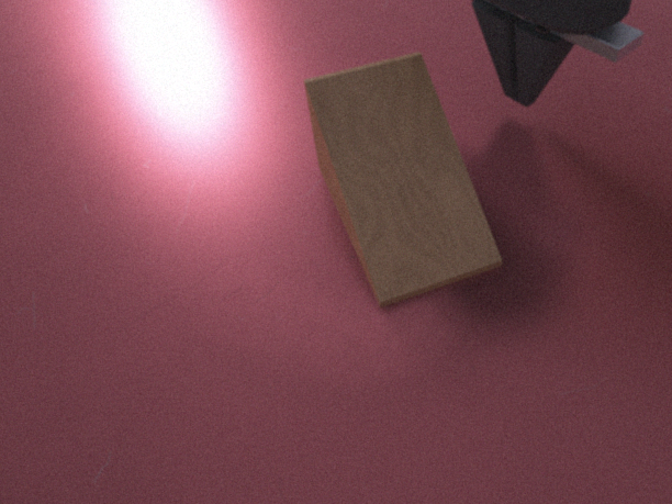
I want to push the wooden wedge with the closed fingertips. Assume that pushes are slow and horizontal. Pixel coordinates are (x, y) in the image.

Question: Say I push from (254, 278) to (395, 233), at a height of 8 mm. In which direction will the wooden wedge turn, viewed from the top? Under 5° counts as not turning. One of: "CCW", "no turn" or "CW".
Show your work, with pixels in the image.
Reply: In the image, it goes mostly right.
The center of mass is at (391, 166). Projected to the push's height, it's at (392, 178).
The push's line passes below the center of mass.
Pushing right, below the center of mass, turns it counterclockwise.
Answer: CCW
